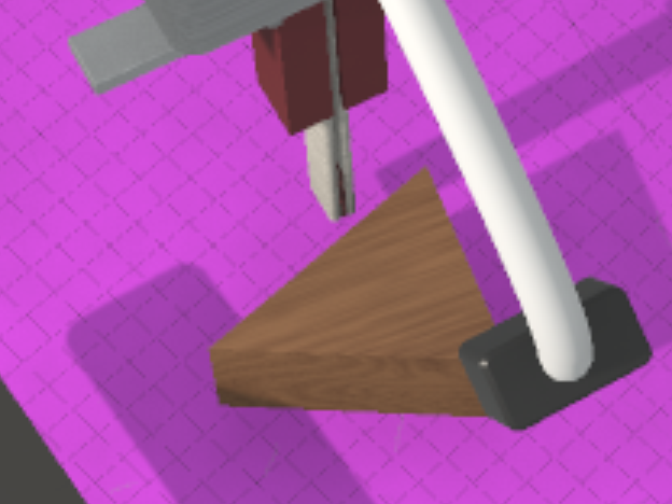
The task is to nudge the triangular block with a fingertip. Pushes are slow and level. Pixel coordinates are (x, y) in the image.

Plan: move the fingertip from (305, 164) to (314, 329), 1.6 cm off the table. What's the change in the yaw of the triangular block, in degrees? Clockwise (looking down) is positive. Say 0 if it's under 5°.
-24

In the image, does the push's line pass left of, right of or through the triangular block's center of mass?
Left of it

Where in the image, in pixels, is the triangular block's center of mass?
(384, 320)
